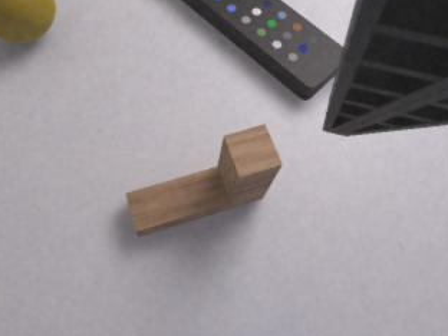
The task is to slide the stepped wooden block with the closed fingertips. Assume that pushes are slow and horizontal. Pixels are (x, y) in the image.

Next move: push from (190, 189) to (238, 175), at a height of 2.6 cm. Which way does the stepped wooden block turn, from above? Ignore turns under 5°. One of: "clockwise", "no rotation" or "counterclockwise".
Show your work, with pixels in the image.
In the image, it goes mostly right.
The center of mass is at (217, 183).
The push's line passes through the center of mass.
Pushing right, through the center of mass, slides it with almost no turn.
Answer: no rotation
